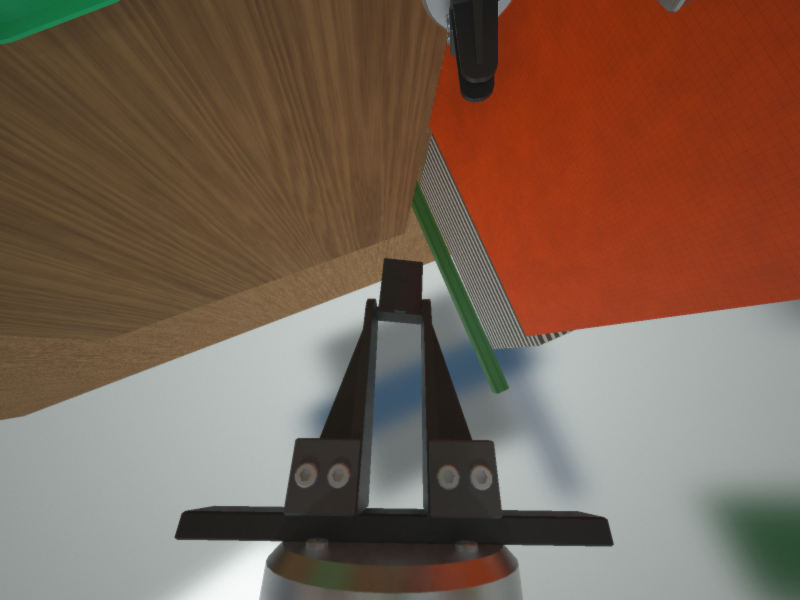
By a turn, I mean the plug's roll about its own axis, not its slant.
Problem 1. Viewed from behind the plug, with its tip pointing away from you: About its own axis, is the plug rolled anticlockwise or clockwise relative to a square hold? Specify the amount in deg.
Clockwise, 6°
